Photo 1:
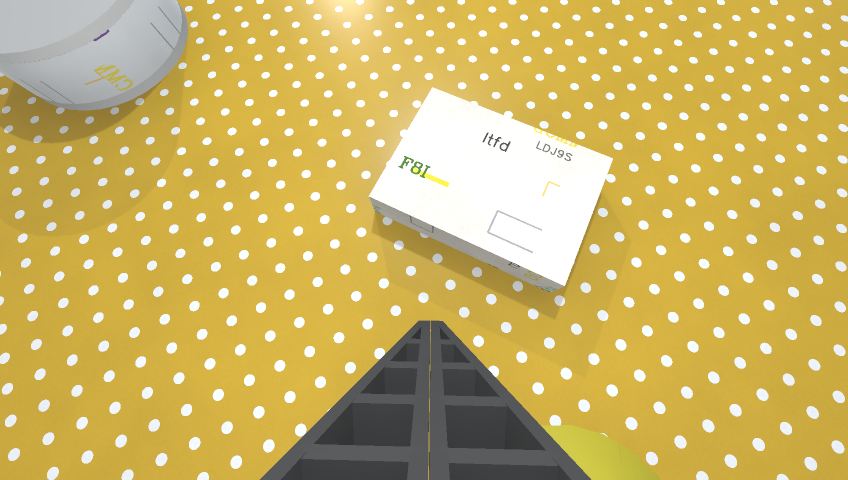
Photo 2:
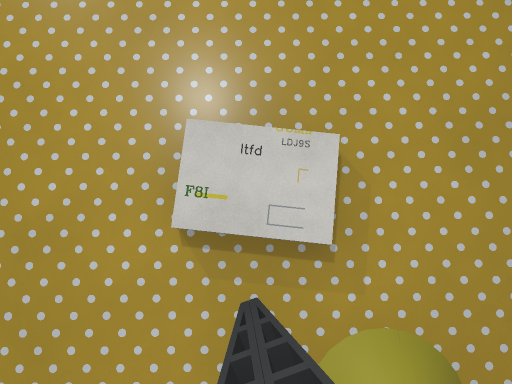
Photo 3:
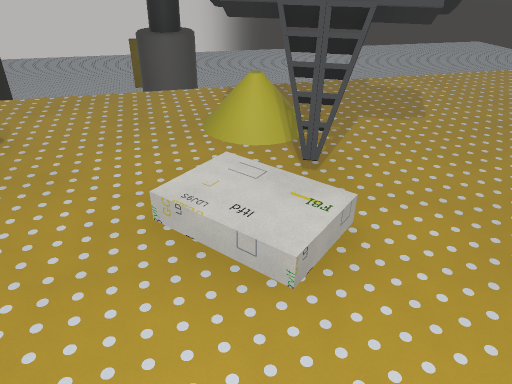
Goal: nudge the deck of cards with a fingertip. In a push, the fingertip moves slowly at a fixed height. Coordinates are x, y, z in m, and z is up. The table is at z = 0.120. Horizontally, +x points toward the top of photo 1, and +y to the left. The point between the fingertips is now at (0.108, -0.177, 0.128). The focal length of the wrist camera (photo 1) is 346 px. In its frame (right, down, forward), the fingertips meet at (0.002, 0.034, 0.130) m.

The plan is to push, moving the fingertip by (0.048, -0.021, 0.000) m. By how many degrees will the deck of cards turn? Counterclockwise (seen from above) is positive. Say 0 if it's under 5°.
0

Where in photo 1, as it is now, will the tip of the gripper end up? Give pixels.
(479, 211)

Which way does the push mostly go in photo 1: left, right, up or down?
up

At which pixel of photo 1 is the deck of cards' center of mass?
(488, 186)
